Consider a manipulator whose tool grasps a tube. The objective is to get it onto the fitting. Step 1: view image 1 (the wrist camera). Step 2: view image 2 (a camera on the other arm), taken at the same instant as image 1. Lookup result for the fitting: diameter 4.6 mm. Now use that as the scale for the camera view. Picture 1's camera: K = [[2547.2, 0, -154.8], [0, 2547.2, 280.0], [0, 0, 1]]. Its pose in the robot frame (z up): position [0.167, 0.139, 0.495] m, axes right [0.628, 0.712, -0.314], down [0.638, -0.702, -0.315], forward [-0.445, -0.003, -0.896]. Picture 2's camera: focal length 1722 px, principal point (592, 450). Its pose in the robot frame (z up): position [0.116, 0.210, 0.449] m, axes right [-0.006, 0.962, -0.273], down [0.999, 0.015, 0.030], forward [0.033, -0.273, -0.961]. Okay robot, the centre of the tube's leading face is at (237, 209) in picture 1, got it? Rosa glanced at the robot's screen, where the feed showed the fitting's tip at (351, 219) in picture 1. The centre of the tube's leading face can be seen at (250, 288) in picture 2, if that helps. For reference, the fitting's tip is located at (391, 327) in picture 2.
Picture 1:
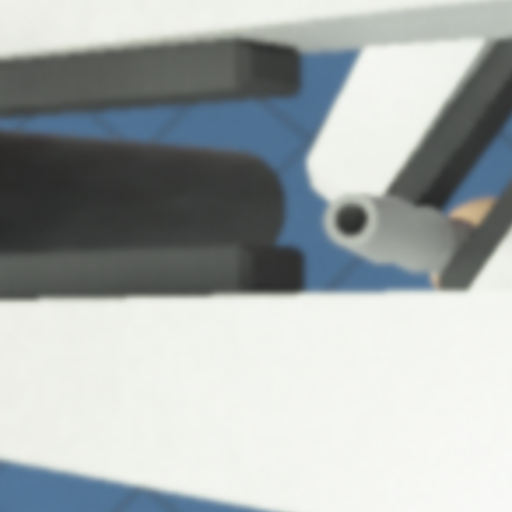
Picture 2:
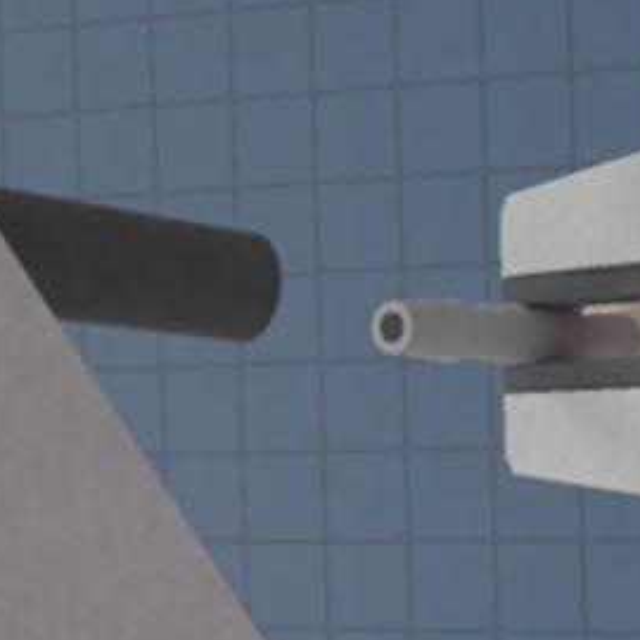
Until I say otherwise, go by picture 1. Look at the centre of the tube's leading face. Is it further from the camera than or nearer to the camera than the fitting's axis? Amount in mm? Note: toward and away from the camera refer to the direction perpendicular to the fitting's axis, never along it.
further, 3.0 mm

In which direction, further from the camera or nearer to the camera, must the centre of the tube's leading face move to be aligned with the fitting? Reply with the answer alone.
nearer

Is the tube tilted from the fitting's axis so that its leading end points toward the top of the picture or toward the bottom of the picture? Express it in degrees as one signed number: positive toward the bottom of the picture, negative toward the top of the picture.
-6.3

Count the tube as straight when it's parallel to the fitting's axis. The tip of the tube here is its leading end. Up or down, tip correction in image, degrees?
Down 6.3°

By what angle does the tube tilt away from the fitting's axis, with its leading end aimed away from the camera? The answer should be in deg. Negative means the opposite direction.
-7.7

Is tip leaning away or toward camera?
toward

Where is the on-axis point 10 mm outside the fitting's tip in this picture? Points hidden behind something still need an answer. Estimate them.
(293, 203)

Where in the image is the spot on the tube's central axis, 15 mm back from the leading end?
(98, 201)

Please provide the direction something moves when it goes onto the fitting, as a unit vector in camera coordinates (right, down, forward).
[0.52, 0.08, 0.85]

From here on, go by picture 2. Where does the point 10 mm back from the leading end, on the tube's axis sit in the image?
(113, 267)

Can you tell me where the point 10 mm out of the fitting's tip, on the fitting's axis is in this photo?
(289, 321)

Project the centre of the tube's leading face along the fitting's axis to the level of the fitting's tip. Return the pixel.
(365, 296)

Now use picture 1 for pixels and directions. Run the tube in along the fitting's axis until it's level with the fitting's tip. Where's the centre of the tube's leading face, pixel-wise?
(304, 226)

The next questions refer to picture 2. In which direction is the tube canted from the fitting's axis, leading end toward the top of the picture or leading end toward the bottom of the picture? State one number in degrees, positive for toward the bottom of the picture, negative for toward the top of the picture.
3.7

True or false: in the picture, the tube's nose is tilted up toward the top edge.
False
